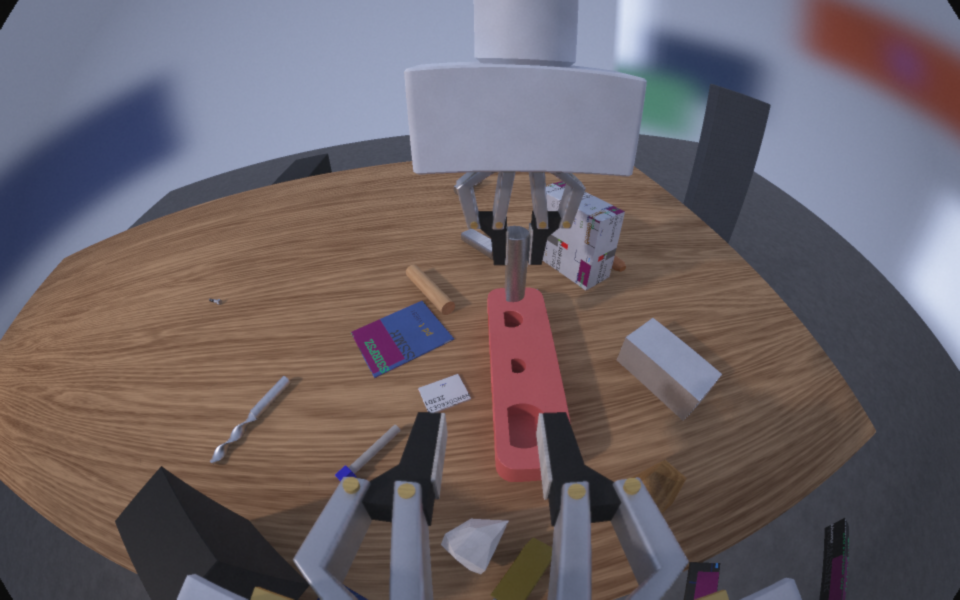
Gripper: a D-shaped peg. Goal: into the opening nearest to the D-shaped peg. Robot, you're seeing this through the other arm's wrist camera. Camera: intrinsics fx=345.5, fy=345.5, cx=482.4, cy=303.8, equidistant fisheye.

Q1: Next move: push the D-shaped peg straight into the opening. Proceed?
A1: Yes. It's lined up and straight, so push it straight in.
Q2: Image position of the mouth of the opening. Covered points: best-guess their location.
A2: (511, 318)
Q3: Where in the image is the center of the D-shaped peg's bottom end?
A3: (512, 294)
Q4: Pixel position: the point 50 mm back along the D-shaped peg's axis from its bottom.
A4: (515, 235)
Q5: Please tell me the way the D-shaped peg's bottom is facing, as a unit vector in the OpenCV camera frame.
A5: [0.01, 0.74, 0.67]
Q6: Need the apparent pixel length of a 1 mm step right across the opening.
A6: 1.3
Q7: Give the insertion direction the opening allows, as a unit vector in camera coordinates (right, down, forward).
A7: [0.01, 0.74, 0.67]
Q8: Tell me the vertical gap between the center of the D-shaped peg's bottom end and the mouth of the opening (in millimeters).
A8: 24.5 mm
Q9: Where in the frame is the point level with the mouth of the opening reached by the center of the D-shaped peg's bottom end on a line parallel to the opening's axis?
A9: (510, 318)
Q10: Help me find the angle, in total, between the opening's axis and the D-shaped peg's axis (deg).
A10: 0.0 degrees
